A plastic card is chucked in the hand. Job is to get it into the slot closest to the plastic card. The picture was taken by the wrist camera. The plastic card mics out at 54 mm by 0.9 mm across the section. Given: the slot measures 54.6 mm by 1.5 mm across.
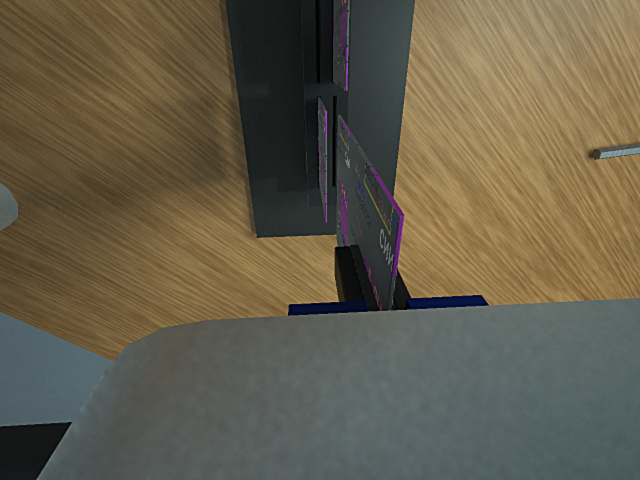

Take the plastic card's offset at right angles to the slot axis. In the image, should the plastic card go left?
No
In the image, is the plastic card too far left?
Yes
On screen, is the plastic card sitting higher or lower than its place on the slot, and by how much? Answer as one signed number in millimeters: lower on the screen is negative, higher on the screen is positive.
+1.0 mm
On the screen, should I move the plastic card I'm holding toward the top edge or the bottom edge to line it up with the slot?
bottom
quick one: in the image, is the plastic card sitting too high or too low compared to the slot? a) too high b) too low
a
